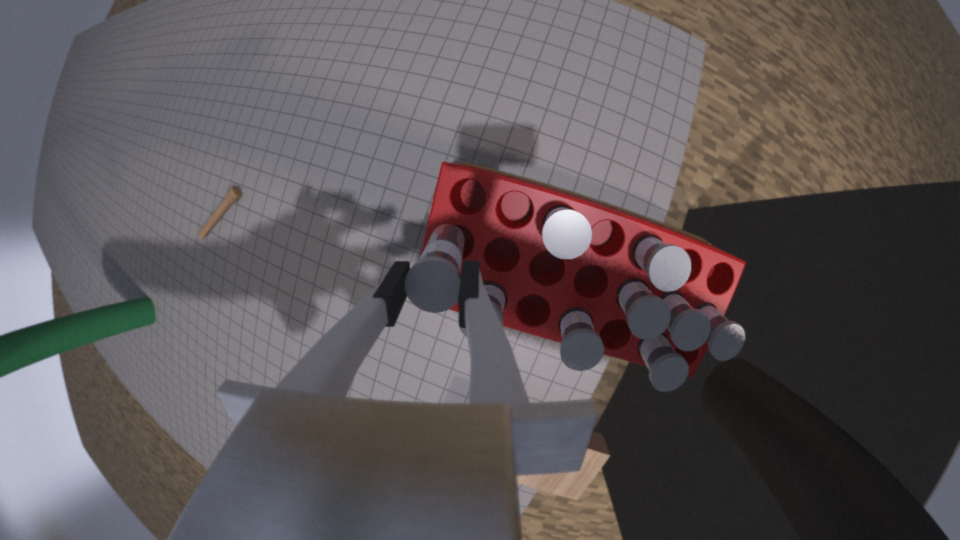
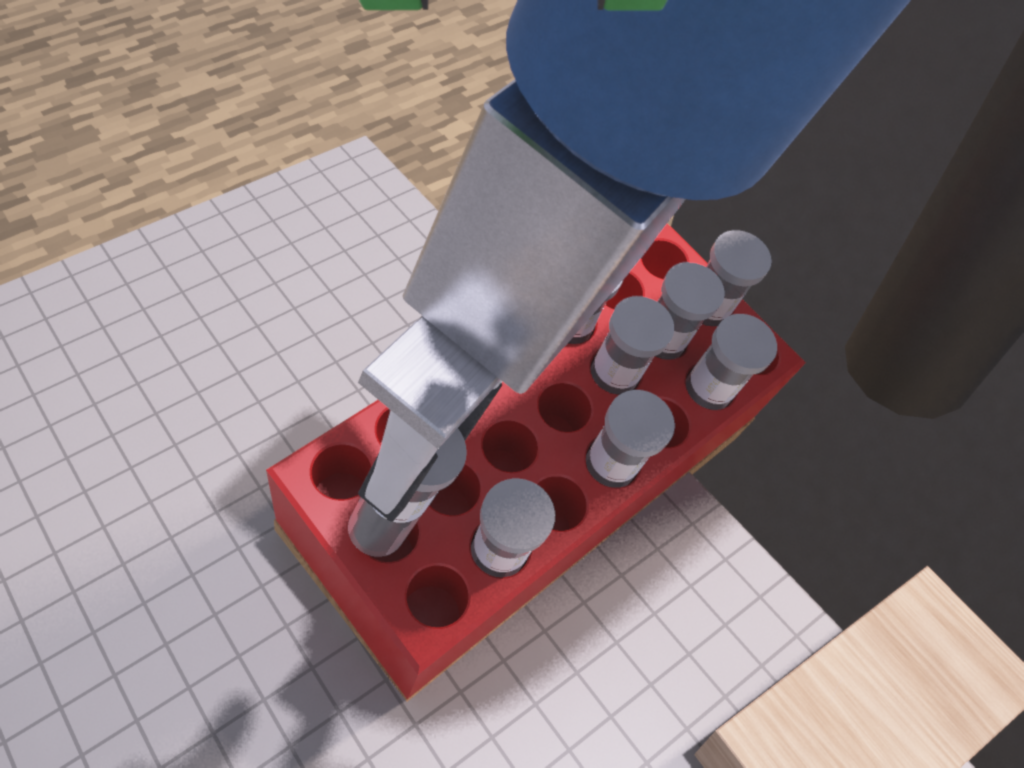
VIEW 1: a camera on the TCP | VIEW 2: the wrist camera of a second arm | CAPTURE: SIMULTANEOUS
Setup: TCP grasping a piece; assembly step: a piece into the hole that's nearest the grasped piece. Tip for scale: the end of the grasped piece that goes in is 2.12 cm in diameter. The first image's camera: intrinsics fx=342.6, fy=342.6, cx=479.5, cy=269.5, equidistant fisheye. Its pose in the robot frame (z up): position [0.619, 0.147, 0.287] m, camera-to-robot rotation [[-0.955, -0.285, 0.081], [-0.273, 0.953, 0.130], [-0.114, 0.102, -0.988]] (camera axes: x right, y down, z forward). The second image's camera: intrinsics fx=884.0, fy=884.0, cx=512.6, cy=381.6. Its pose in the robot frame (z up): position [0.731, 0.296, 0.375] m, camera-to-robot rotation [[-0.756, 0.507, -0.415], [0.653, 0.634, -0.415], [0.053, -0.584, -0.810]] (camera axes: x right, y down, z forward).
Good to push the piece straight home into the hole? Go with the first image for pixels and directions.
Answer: Not yet. Swing the piece's back end 9° to the left and 6° toward the top of the picture, pivoting on its tip. Move the piece 4 mm to the right and 3 mm toward the bottom of the picture. Then slide it straight in.
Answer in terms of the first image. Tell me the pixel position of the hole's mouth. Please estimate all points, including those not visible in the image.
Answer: (456, 242)
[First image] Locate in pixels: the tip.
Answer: (447, 239)
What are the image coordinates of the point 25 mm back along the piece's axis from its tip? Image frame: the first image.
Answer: (443, 252)
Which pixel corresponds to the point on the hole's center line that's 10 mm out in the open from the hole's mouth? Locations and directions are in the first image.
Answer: (453, 245)
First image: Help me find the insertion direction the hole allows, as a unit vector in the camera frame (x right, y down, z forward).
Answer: [0.16, -0.27, 0.95]
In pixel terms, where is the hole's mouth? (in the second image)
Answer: (388, 531)
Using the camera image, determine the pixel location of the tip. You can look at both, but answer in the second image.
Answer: (376, 529)
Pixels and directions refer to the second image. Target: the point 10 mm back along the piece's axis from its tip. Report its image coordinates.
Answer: (382, 519)
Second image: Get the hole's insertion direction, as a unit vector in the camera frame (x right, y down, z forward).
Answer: [-0.17, 0.46, 0.87]
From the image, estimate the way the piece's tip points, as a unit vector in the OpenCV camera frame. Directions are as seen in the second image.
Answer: [-0.34, 0.49, 0.80]
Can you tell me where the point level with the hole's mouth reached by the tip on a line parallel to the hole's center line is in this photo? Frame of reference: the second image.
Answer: (375, 535)
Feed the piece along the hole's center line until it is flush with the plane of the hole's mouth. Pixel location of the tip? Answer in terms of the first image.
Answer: (450, 237)
